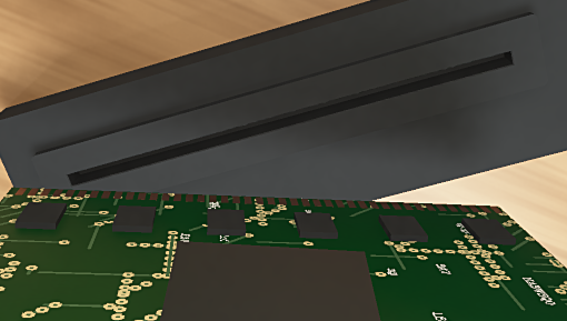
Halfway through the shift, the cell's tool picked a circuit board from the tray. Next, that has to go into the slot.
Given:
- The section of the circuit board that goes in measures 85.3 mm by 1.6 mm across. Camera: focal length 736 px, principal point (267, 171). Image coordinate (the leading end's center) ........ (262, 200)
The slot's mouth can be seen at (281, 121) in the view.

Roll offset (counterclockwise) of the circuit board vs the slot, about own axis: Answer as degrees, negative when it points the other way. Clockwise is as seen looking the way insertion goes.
-21
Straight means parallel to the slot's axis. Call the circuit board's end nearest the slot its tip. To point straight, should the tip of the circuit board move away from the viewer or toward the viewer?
toward
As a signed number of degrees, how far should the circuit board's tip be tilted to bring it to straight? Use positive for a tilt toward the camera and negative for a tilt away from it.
+5°
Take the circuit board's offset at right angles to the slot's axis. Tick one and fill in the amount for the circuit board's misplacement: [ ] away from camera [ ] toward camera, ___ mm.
Away from camera, 10.4 mm
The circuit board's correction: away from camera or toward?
Toward the camera.
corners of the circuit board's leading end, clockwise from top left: (24, 187), (487, 205), (485, 213), (24, 196)
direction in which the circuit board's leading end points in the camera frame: [-0.07, -0.29, 0.95]
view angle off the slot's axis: 18 degrees
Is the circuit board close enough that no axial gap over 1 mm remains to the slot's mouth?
no
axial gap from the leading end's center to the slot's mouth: 13.5 mm
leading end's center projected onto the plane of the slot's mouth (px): (264, 172)
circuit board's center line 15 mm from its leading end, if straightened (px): (258, 239)
